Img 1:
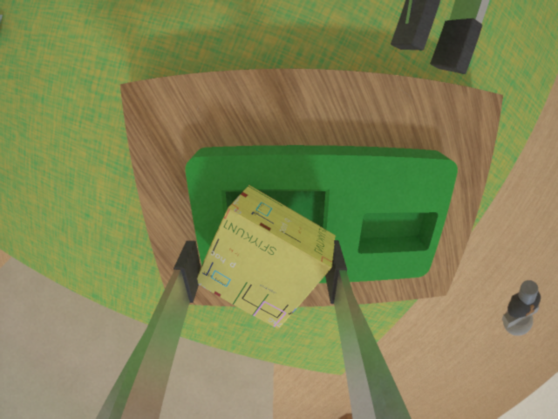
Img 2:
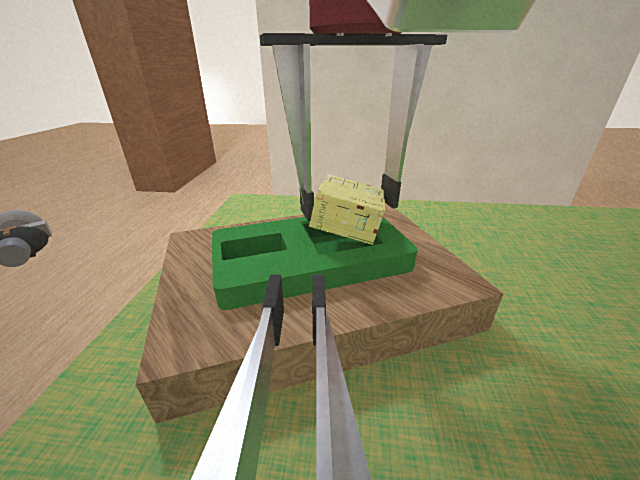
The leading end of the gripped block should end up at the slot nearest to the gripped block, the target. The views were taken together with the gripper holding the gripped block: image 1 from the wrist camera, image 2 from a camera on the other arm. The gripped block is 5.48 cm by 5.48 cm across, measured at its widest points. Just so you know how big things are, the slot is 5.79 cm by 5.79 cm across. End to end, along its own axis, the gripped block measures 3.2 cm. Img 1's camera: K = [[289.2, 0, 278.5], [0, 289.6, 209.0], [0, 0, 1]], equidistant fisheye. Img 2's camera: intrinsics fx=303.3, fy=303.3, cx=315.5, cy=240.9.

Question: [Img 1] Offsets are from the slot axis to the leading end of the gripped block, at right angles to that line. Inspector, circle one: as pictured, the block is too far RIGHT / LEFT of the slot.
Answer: Left
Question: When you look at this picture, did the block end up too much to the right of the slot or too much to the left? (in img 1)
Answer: left
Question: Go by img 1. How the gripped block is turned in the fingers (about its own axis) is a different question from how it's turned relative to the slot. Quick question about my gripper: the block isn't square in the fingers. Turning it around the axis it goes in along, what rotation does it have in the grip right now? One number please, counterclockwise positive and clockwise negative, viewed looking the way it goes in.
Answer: -28.1°
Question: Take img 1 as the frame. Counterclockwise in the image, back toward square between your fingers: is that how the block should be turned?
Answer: Yes
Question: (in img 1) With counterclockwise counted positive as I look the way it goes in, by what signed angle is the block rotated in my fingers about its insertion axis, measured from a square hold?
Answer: -28.1°
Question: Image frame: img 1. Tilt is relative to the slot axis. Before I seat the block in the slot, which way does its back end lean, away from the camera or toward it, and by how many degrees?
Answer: Toward the camera, by 2.5 degrees.
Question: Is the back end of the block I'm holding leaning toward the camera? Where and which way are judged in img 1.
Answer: Yes.
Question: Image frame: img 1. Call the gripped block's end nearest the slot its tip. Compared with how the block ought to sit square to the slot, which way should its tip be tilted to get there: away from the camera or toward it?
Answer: Toward it
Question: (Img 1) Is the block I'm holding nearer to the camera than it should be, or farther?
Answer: It's farther than it should be.
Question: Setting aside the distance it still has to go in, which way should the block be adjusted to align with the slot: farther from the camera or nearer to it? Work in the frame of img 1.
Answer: Nearer
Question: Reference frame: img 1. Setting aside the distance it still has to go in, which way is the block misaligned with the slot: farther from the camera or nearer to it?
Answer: Farther
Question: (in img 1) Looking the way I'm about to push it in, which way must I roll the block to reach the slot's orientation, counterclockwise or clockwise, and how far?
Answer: Counterclockwise, 27.7°.
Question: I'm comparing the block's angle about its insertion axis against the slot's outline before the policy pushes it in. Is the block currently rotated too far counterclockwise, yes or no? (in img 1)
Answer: No.
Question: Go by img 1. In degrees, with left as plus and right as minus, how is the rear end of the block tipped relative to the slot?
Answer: +12.9°
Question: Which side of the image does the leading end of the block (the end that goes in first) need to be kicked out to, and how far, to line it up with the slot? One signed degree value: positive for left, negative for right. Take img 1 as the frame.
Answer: 12.9°
